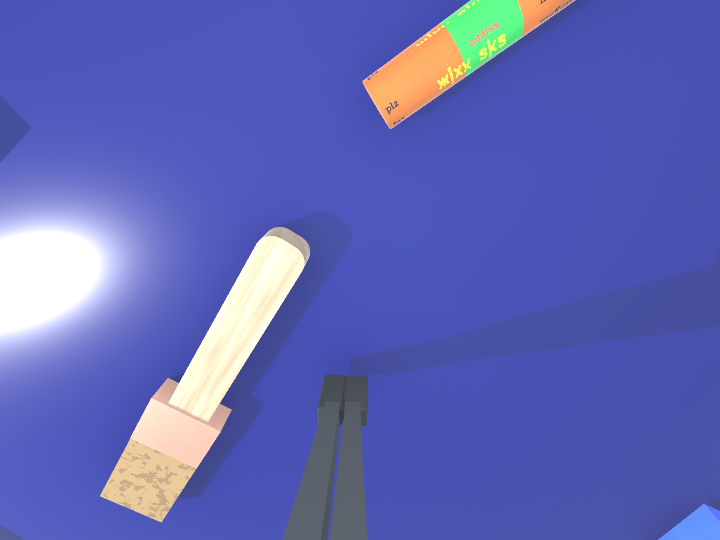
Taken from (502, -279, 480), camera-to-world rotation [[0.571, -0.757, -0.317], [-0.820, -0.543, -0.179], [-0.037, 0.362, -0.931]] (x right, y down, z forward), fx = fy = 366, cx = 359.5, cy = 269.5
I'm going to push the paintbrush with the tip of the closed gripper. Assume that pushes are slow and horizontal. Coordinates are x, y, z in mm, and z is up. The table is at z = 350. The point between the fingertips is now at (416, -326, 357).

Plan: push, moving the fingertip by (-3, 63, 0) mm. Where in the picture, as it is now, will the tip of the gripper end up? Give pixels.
(206, 306)

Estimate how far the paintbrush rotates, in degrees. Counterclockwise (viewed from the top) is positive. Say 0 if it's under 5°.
21
